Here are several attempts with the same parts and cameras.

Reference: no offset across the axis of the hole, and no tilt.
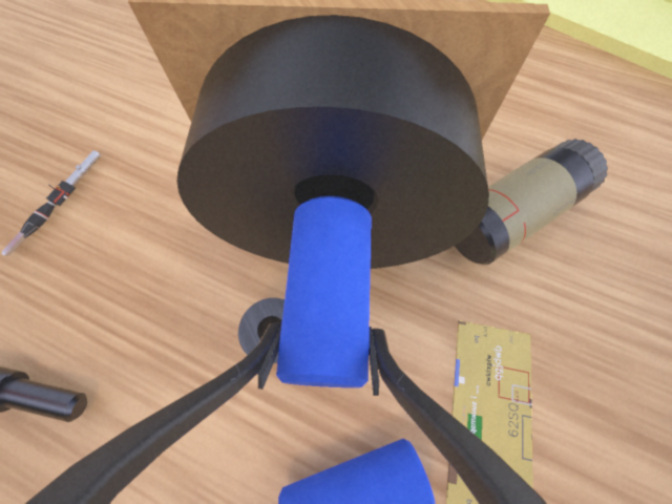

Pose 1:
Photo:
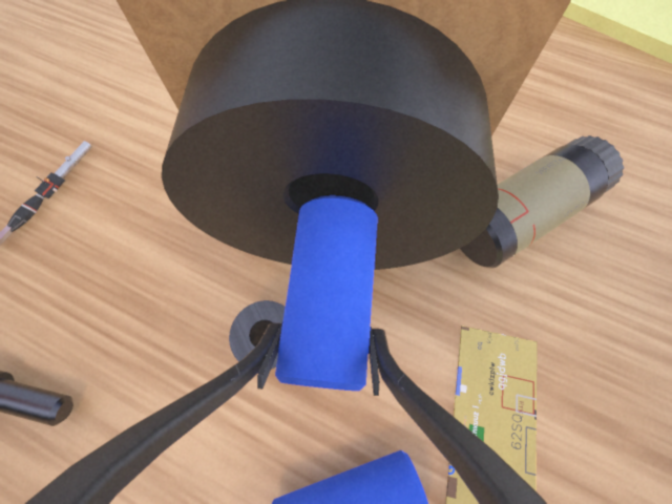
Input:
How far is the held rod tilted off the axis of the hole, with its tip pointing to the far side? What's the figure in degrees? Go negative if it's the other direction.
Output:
-2.4
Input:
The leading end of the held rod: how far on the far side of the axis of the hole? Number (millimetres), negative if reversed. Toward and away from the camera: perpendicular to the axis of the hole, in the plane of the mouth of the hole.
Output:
5.6
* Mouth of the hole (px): (330, 201)

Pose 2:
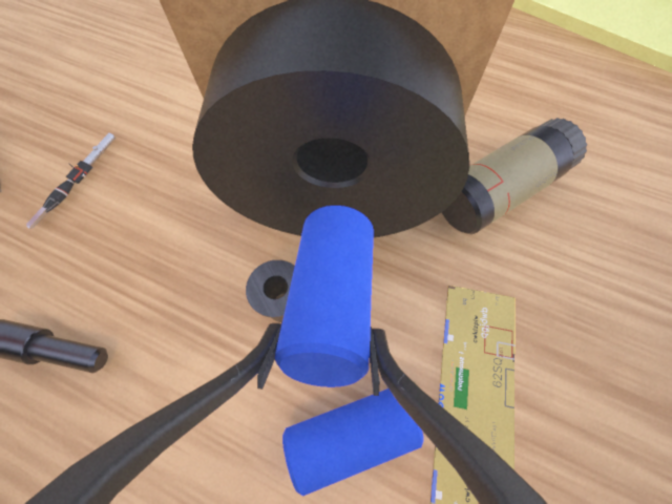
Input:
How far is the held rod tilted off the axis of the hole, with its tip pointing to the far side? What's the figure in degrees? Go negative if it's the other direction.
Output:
17.9
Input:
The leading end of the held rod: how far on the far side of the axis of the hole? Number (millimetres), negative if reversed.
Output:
5.6
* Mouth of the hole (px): (331, 165)

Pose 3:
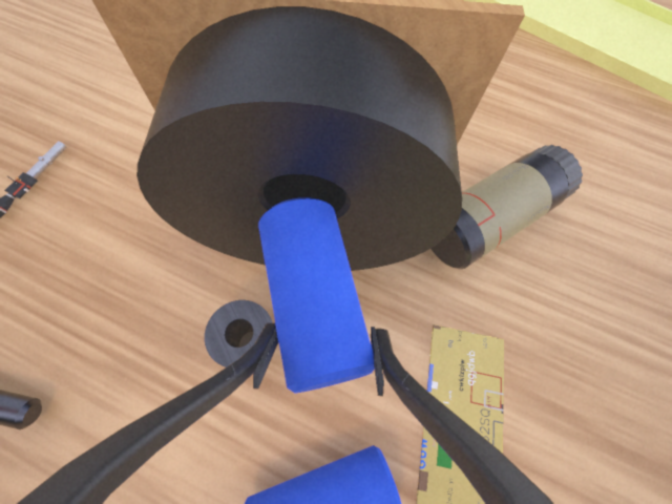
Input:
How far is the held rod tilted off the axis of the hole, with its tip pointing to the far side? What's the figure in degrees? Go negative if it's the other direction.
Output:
2.6
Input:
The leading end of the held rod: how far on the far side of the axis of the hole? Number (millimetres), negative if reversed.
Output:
4.9
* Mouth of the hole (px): (304, 201)

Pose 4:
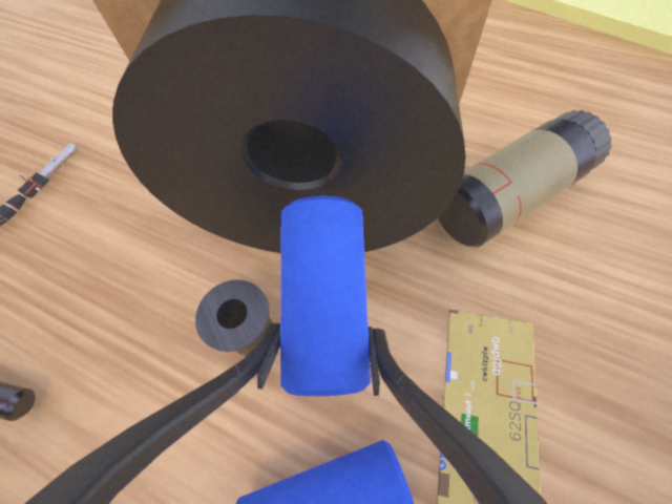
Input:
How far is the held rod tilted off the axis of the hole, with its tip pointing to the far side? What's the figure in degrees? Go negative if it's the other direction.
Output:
-13.0
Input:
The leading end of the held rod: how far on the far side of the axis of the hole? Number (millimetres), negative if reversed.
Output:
10.8
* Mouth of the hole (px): (291, 159)

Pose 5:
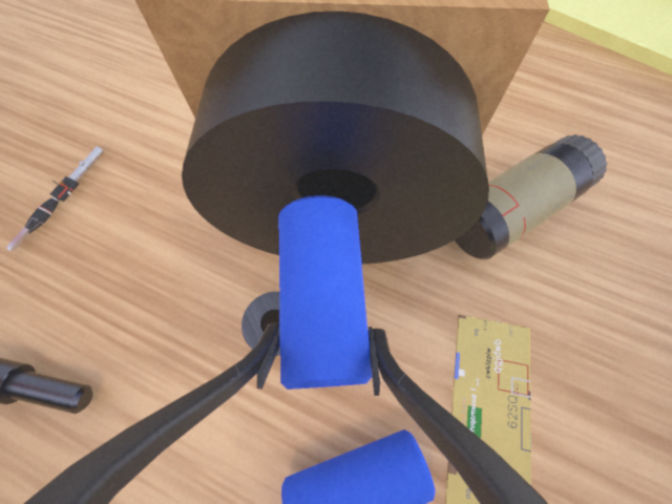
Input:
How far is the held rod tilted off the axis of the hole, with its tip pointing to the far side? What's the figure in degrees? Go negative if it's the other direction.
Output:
-2.3
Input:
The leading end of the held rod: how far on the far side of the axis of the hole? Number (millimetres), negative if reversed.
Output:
-2.9
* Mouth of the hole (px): (336, 195)
